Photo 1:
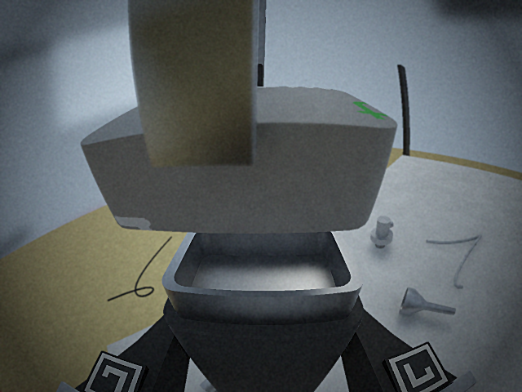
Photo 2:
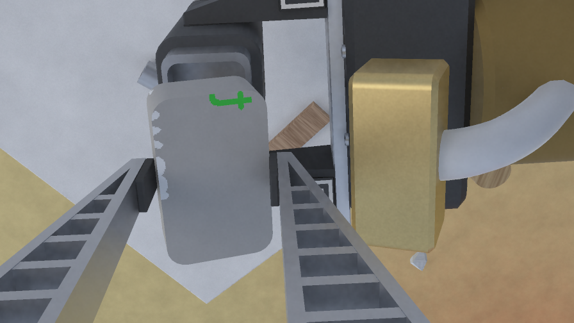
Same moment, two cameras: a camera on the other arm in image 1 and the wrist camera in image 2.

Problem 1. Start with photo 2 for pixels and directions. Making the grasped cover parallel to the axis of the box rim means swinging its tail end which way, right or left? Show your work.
Leading end at (205, 159)
10 mm back along its center line: (211, 170)
If it were straight, that would be at (203, 171)
The difference has a component of 7.9 px right
At about 3.37 px/mm, that's 7.9 / 3.37 = 2.3 mm
Its tail end leans asin(2.3 / 10) = 13° that way, so its leading end points left
So: Left

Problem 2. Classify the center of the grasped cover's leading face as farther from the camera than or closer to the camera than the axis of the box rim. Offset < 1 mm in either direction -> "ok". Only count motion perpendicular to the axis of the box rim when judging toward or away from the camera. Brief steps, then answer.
Photo 2: leading end at (205, 159), box rim at (210, 124)
Photo 1: leading end at (238, 180), box rim at (262, 254)
Let g be the gap along the axis, d the offset away from photo 2's camera, and s the offset to the right in photo 2
s ≈ 1.2 mm
In photo 2 it looks 11.0 mm out along the axis: 0.33 g + 0.94 d - 0.01 s = 11.0
In photo 1 it looks 16.2 mm out along the axis: 0.78 g + 0.21 d - 0.6 s = 16.2
Solving: g = 20.5 mm, d = 4.5 mm
So: Farther

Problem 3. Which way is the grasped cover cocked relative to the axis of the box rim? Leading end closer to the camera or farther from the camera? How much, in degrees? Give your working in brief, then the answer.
Leading end at (205, 159)
10 mm back along its center line: (211, 170)
If it were straight, that would be at (203, 171)
The difference has a component of 2.2 px closer to the camera
At about 3.07 px/mm, that's 2.2 / 3.07 = 0.7 mm
Its tail end leans asin(0.7 / 10) = 4° that way, so its leading end points farther from the camera
So: 4° farther
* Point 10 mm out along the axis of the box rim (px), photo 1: (261, 221)
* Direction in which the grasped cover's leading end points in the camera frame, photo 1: [0.03, 0.80, 0.61]
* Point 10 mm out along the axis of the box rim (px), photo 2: (208, 133)
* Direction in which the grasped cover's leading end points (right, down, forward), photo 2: [-0.28, -0.35, 0.89]
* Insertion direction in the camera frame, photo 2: [-0.04, -0.38, 0.93]
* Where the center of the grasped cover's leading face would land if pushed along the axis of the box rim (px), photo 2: (210, 137)
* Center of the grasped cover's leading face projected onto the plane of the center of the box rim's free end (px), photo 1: (244, 253)

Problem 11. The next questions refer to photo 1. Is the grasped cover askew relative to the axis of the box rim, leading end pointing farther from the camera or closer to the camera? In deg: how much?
14° farther
